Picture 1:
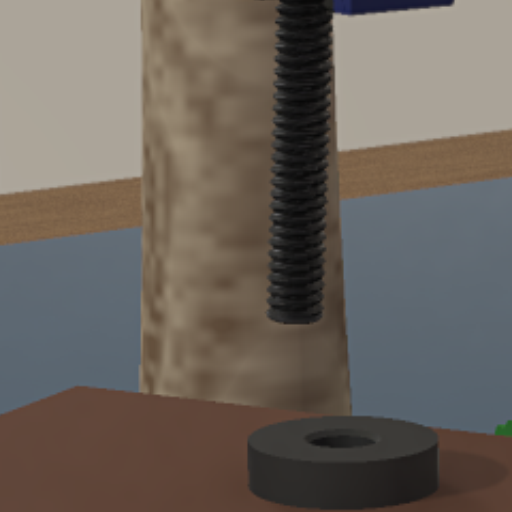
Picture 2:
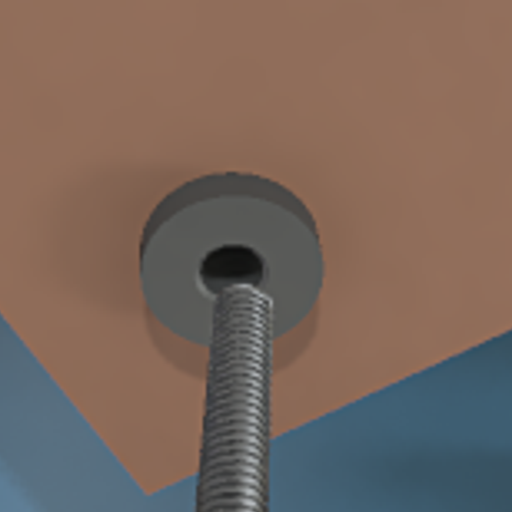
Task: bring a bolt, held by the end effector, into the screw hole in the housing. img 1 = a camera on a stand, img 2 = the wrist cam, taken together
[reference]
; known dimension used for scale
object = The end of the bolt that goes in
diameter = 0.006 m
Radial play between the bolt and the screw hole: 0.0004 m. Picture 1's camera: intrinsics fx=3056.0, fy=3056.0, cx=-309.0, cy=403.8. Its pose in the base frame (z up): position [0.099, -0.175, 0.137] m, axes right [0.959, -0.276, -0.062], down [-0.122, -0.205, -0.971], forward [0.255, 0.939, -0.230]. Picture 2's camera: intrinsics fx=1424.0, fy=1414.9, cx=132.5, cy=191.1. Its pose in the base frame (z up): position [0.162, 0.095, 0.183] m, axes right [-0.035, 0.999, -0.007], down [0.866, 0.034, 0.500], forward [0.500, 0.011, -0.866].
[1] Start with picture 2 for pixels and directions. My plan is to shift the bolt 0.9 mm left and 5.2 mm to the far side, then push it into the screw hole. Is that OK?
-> No. Tilt the bolt's tail end 5° right, pivoting on its tip. Then make that move, and push it straight in.
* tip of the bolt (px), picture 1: x=294, y=317
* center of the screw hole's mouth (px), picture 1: x=342, y=438
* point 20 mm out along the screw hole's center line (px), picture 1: x=339, y=251
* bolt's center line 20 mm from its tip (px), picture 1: x=300, y=128
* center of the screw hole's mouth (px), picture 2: x=231, y=274
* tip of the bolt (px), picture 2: x=243, y=306
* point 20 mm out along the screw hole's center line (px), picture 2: x=243, y=390
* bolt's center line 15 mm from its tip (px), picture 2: x=237, y=403
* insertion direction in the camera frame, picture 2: [0.01, -0.50, 0.87]
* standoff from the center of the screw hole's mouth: 13.6 mm
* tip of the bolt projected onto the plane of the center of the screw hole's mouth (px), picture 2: x=236, y=233
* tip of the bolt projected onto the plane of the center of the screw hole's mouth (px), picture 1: x=296, y=444
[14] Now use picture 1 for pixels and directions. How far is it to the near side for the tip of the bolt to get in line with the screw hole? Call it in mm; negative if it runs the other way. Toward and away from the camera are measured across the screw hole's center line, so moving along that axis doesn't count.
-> -2.3
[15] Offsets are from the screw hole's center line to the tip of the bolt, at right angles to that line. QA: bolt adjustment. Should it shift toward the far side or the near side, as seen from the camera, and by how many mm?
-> Far side, 2.3 mm
